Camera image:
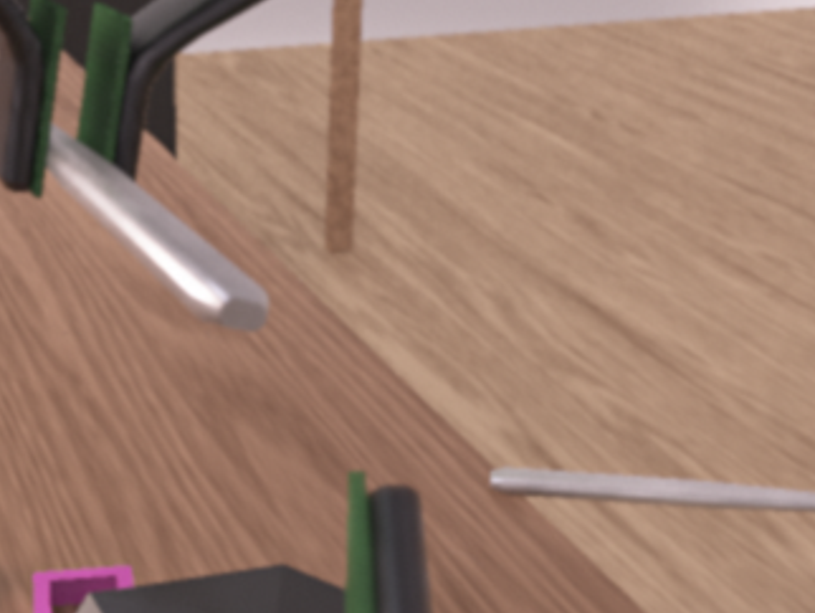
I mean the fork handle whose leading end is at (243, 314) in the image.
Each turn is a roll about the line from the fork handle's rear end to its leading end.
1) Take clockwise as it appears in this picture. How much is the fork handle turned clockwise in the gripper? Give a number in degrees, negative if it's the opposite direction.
9
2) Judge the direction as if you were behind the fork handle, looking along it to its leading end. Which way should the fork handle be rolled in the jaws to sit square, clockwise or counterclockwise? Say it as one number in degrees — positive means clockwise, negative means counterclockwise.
9
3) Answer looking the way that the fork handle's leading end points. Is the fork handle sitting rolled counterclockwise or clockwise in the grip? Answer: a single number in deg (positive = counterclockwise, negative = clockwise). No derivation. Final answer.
9
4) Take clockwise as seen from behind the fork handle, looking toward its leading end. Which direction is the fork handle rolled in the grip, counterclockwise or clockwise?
counterclockwise
